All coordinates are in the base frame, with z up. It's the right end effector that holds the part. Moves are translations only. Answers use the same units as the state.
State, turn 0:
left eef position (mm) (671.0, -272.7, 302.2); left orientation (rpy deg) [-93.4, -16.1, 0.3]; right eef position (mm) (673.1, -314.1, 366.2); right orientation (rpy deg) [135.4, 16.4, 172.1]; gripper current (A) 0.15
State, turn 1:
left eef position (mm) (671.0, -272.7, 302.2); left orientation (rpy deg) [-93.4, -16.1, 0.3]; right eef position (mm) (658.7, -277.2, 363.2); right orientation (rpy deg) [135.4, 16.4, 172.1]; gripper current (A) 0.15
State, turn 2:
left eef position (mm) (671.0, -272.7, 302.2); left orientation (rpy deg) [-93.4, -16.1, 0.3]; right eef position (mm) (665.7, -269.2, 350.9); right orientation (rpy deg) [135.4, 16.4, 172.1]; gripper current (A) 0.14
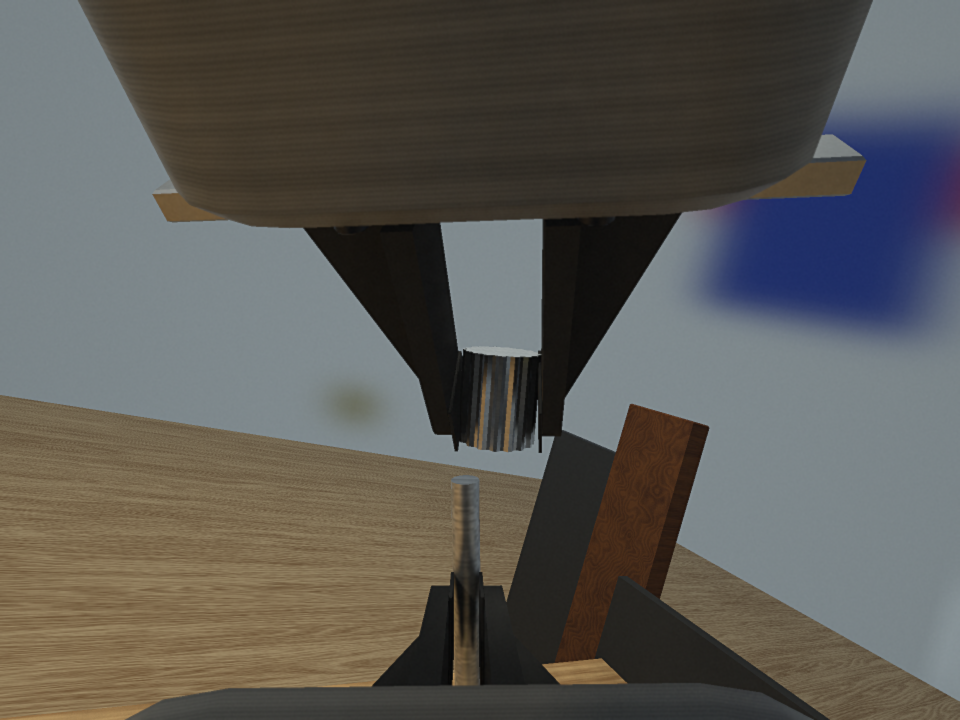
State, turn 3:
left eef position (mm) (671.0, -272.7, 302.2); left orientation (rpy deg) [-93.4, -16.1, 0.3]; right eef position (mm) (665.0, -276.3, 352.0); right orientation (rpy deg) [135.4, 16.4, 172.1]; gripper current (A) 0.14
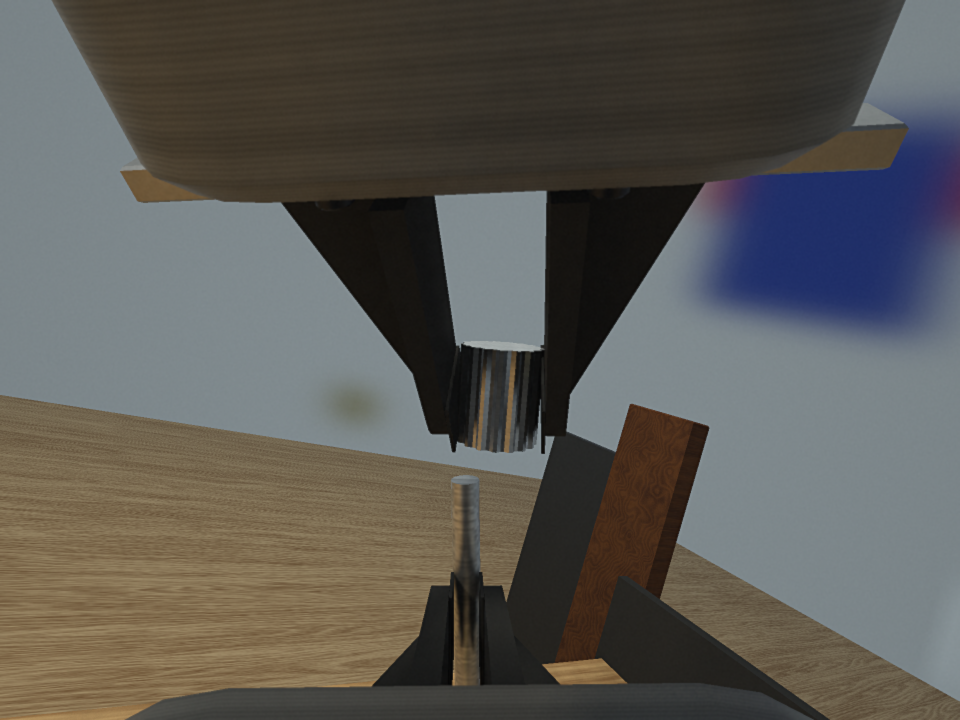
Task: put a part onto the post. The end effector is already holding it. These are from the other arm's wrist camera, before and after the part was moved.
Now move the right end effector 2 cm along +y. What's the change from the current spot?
(0.0, 20.0, 0.0)
